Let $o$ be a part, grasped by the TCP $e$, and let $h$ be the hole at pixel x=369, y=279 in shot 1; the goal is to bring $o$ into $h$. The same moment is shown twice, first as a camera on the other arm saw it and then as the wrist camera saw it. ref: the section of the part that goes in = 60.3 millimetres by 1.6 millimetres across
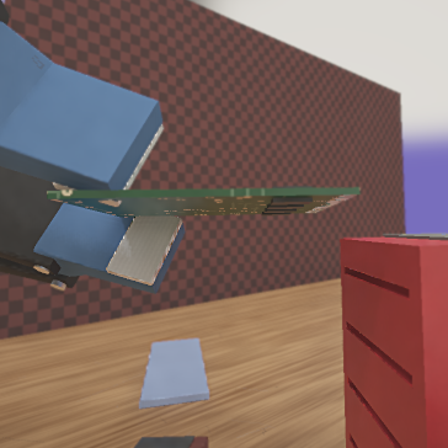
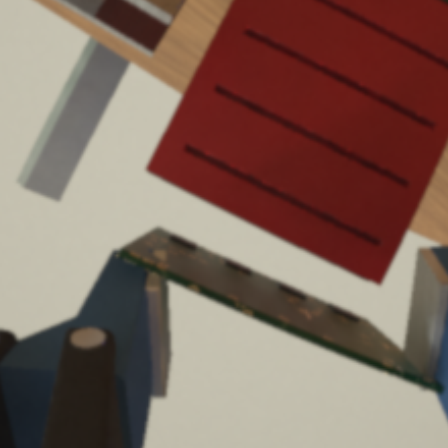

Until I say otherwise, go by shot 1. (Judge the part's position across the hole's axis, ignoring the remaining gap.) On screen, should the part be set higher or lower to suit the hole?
lower

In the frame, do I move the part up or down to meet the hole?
down

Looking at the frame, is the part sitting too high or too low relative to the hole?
Too high

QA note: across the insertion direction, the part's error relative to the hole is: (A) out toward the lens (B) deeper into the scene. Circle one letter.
B
